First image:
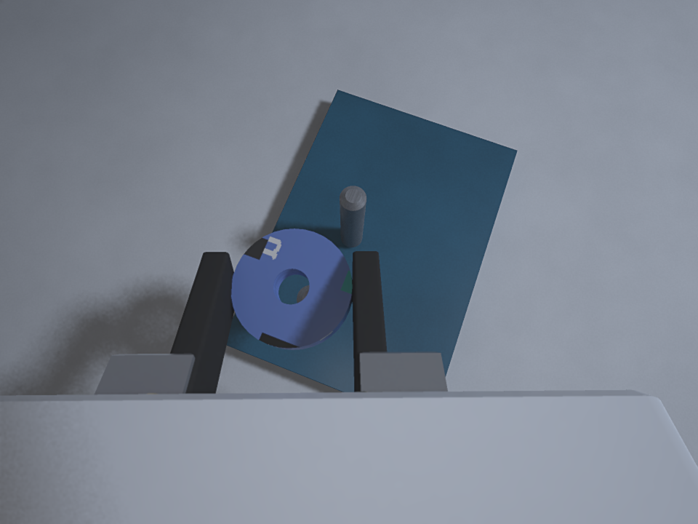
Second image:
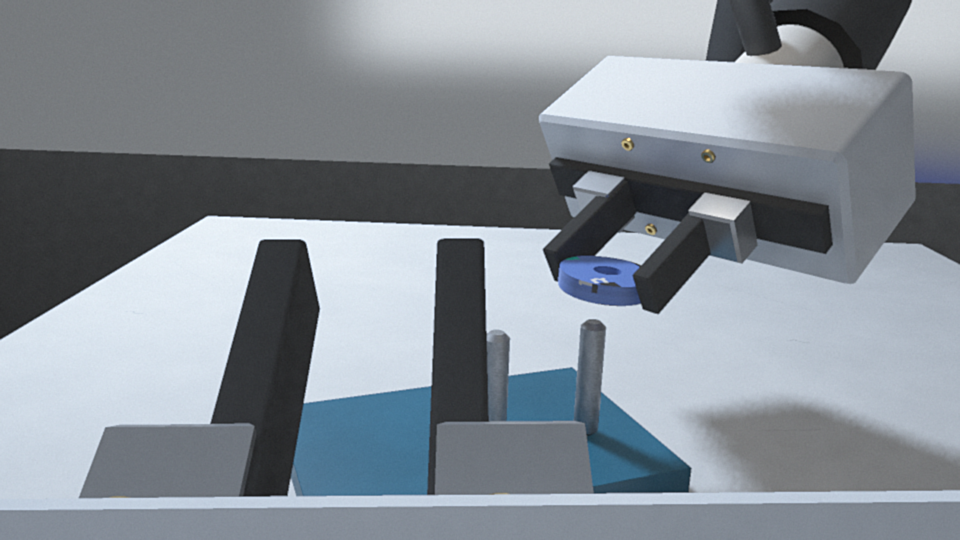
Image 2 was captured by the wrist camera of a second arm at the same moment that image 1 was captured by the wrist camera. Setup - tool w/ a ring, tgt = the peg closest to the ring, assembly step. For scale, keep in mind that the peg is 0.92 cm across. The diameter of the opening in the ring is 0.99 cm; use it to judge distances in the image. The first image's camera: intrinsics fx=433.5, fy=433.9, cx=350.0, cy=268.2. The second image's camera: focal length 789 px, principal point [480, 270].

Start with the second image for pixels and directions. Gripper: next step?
Tilt the ring's top 3° left, pivoting on its leading end. Shift the ring 3.0 mm left and 1.5 mm to the far side. Then slide it straight on.
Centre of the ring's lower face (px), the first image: [295, 291]
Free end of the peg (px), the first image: [310, 297]
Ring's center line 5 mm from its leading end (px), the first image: [292, 287]
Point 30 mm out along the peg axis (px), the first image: [301, 274]
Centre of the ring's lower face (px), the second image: [604, 289]
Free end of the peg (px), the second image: [593, 321]
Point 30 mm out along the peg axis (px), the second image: [600, 239]
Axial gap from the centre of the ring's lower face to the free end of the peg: 12.7 mm
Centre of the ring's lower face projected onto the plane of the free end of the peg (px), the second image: [602, 323]
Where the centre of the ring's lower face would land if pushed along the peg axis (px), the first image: [300, 299]
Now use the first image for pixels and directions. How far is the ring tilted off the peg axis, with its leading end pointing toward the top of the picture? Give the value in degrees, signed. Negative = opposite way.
+1
